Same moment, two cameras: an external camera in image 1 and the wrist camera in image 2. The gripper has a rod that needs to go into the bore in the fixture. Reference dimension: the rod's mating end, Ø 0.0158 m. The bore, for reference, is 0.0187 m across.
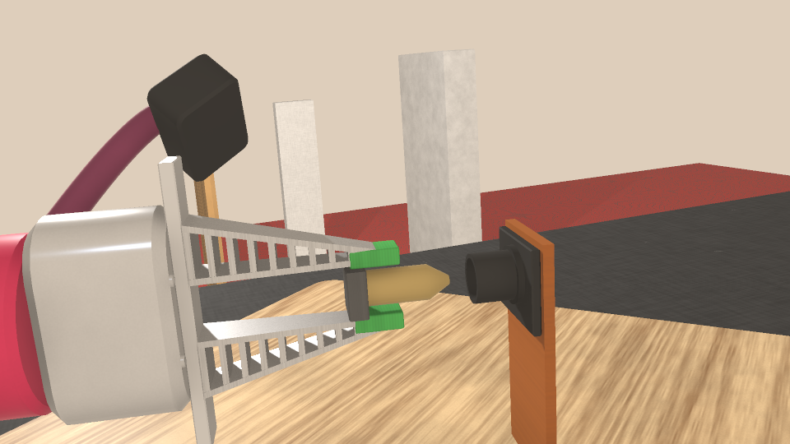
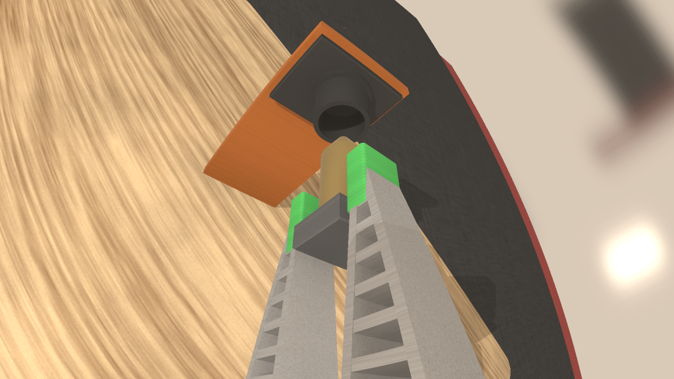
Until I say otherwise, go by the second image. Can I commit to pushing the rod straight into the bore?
Yes. It's lined up and straight, so slide it straight in.
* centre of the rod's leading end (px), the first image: (448, 279)
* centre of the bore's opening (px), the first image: (471, 278)
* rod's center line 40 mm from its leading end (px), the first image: (358, 288)
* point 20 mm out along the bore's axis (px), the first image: (427, 283)
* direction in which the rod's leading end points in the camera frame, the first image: [0.99, -0.09, 0.13]
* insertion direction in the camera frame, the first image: [0.99, -0.09, 0.13]
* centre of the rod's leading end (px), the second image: (343, 140)
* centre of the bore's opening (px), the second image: (341, 124)
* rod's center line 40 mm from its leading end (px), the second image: (343, 230)
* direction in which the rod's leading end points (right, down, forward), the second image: [0.01, -0.76, 0.64]
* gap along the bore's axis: 10.3 mm
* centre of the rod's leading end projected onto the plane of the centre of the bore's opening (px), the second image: (343, 123)
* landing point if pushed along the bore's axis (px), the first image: (471, 277)
